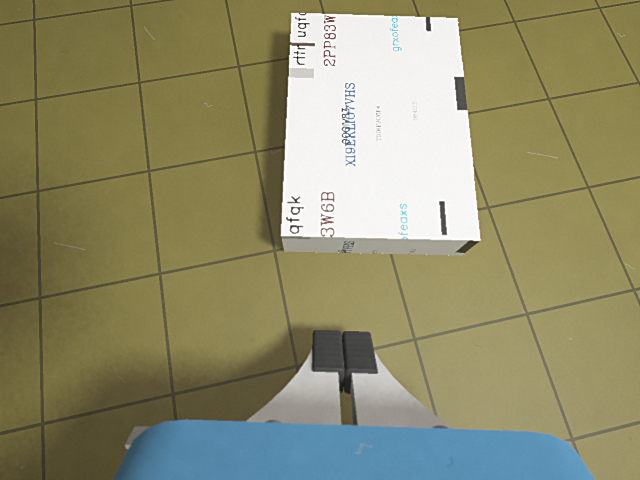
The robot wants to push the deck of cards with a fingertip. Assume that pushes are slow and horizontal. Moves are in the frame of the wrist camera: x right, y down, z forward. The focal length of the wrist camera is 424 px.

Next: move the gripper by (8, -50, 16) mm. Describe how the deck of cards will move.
It slides along with almost no turn.
